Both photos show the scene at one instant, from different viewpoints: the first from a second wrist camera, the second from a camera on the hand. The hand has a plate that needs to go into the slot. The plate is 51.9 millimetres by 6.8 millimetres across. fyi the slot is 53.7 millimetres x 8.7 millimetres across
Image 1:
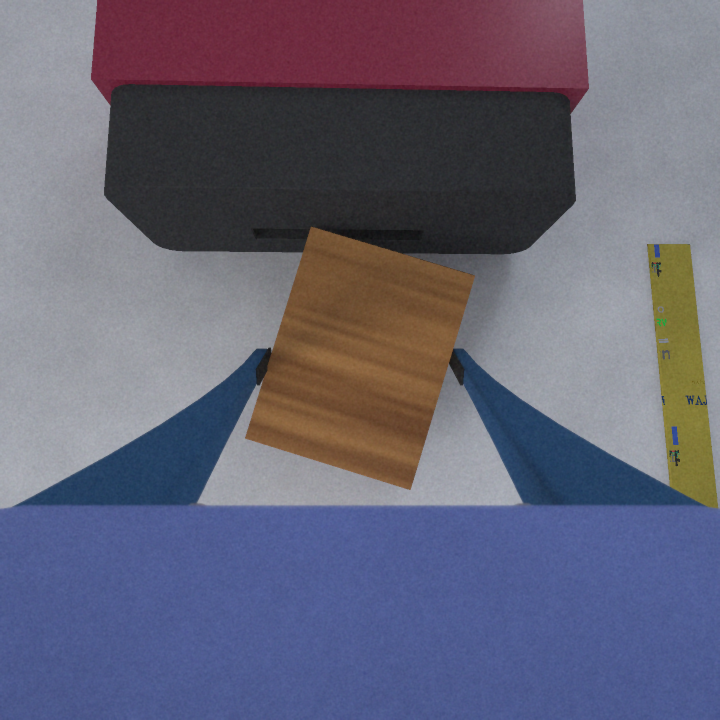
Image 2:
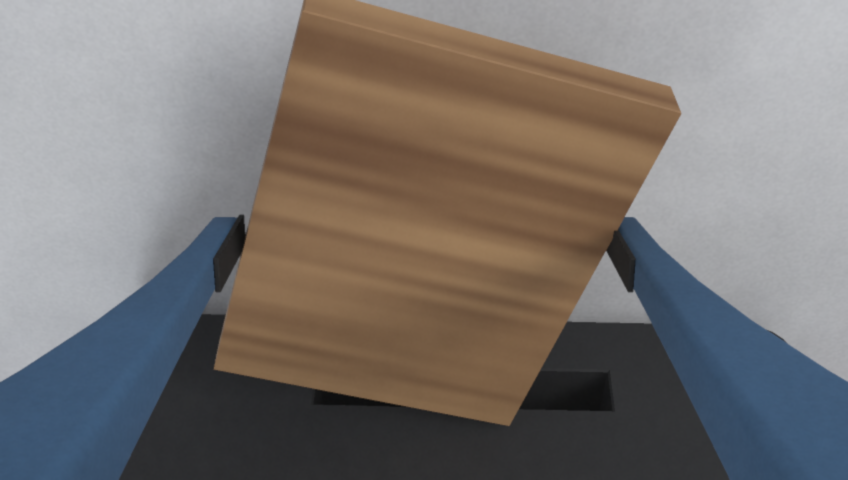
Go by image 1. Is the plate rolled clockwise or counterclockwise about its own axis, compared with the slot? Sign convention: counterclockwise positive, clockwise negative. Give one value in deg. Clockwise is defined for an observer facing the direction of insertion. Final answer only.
+2
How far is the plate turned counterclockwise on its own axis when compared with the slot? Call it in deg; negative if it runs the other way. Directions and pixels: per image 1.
+2
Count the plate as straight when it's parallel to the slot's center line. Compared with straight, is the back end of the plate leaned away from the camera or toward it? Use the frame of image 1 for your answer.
Away from the camera
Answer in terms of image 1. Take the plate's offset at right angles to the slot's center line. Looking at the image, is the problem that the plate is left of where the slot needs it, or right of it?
It's right of it.
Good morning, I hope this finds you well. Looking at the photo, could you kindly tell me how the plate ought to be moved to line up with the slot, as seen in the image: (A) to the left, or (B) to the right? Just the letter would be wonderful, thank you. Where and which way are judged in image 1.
A
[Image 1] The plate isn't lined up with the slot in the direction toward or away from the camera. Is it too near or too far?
Too near
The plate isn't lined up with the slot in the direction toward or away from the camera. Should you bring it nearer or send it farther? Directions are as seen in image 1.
Farther
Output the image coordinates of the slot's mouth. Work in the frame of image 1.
[338, 235]
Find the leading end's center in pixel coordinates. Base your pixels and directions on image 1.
[392, 253]
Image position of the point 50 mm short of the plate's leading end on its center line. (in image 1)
[344, 408]
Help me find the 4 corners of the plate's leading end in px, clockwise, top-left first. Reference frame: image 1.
[311, 226], [475, 275], [470, 279], [313, 232]
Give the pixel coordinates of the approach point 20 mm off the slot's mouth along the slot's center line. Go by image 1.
[338, 295]
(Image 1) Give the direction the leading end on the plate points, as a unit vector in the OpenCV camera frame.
[0.29, -0.96, 0.03]
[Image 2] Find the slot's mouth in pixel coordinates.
[462, 386]
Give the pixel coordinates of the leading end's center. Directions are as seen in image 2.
[366, 384]
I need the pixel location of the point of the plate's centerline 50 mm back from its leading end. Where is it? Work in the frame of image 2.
[456, 155]
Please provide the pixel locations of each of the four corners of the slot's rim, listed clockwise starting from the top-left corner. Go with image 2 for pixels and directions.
[318, 364], [607, 371], [612, 410], [313, 403]
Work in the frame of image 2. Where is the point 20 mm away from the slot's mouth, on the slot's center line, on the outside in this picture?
[465, 315]
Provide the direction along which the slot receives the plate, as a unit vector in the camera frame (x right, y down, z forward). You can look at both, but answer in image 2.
[0.00, 0.70, 0.71]
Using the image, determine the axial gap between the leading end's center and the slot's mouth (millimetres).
8.0 mm
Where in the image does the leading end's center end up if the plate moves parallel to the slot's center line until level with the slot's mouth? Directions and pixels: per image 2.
[368, 411]
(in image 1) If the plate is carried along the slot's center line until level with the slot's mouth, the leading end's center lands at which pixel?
[392, 228]
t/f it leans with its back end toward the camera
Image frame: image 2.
false
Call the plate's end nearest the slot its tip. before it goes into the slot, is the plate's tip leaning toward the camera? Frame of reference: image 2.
yes
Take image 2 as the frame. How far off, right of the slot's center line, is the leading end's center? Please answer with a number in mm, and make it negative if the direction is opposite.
-17.1
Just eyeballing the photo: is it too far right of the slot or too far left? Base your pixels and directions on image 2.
It's too far left.
